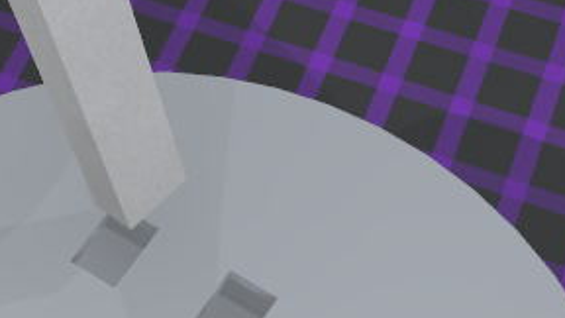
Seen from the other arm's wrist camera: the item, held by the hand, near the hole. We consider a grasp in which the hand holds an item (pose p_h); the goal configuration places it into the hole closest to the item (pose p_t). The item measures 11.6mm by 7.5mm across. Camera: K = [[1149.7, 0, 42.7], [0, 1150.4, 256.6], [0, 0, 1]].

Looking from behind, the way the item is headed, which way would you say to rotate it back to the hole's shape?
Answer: Counterclockwise.

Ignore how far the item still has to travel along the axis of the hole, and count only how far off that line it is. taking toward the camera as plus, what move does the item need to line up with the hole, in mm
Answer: +3.3 mm

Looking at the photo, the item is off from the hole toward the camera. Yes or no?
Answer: No

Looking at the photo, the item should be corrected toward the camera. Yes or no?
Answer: Yes

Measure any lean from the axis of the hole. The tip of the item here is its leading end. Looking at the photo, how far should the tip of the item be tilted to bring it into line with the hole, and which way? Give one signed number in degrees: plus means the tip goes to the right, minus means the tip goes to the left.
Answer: -12°

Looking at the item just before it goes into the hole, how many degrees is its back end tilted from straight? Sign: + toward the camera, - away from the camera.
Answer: -9°

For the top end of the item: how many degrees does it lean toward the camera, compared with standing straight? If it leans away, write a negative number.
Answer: -9°

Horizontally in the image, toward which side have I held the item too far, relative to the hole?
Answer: The right.
